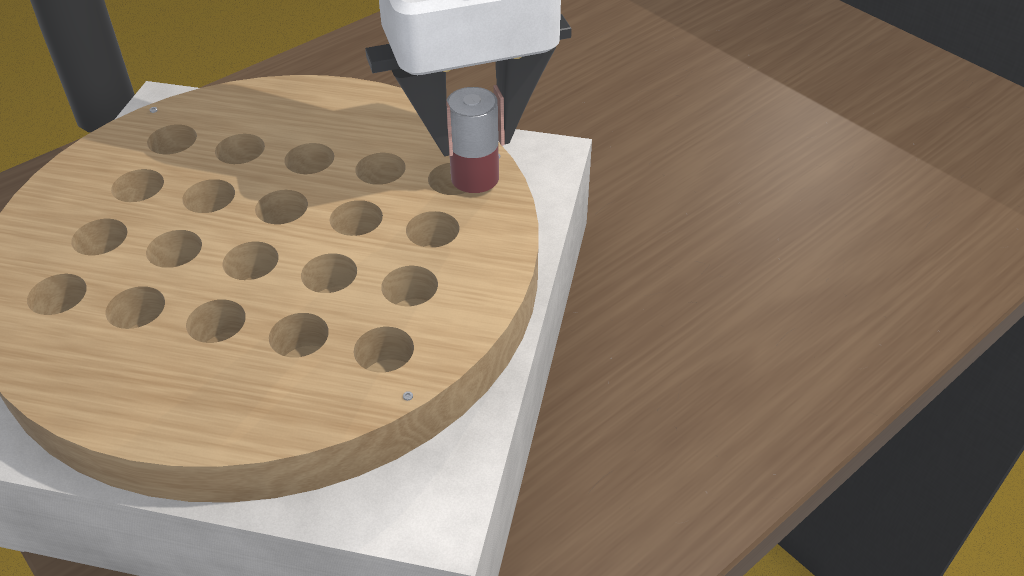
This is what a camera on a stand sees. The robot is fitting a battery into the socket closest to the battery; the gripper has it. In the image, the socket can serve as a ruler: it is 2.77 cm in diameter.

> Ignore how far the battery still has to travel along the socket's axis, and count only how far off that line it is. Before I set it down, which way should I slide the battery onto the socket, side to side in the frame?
Left
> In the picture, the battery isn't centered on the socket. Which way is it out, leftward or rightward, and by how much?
Rightward, 11.9 mm
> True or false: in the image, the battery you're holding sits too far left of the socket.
False
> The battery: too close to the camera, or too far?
Too close
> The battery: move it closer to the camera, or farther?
Farther
